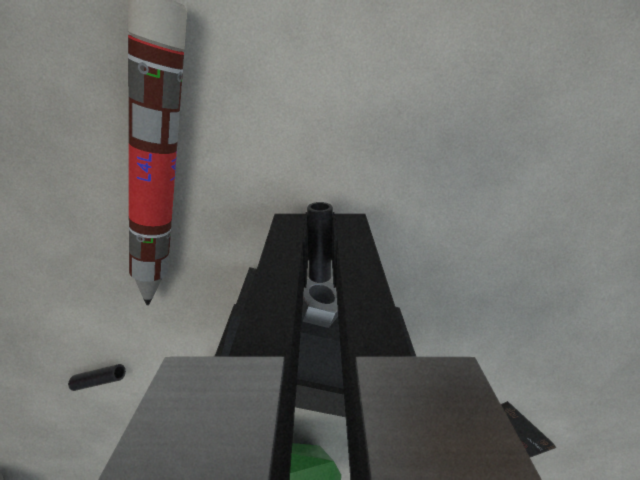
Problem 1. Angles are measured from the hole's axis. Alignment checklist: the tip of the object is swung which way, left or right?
right
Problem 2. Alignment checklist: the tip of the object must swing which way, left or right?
left
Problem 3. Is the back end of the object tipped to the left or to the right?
left
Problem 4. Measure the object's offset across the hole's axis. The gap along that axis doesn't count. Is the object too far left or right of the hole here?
left
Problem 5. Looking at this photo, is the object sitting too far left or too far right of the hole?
It's sitting too far left.
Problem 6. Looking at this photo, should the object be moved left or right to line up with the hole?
It should be moved right.
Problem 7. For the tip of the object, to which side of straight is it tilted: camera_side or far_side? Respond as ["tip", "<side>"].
["tip", "far_side"]
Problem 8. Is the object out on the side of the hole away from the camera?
No
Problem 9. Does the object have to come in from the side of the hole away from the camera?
No
